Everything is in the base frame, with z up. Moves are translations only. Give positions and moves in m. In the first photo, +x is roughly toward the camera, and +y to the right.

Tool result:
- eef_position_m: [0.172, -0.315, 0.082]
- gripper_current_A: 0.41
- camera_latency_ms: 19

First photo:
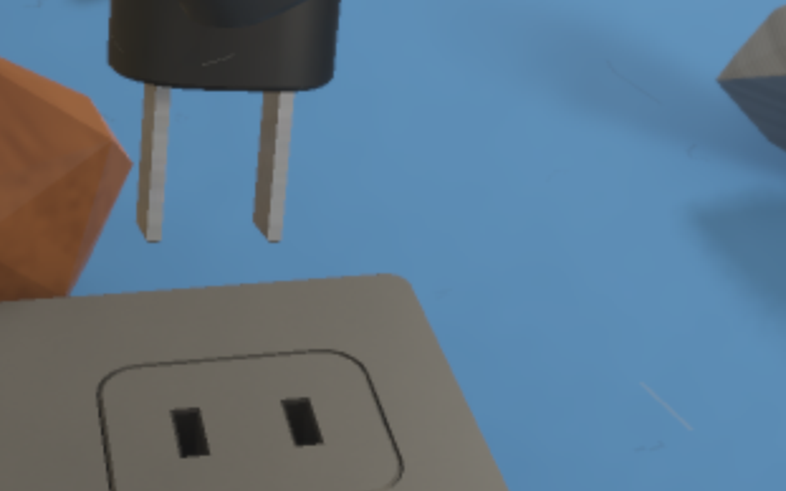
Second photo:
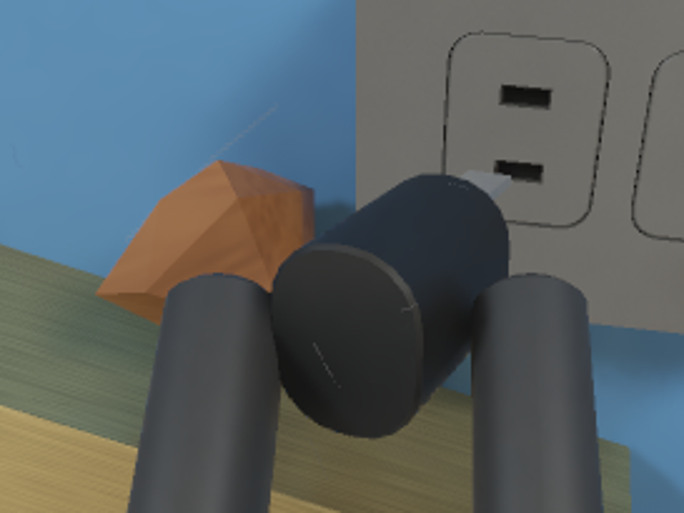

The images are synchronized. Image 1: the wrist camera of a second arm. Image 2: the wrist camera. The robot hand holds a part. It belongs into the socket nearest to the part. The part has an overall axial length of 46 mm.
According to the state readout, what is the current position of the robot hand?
[0.172, -0.315, 0.082]
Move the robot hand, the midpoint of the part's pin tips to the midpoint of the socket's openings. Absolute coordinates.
[0.174, -0.310, 0.058]
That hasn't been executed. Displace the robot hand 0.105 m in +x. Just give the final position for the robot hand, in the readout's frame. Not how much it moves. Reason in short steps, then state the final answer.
Now at [0.172, -0.315, 0.082]
Move by [0.105, 0.000, 0.000]
x: 0.172 + 0.105 = 0.277
y: -0.315 + 0.000 = -0.315
z: 0.082 + 0.000 = 0.082
Answer: [0.277, -0.315, 0.082]
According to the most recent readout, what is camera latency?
19 ms
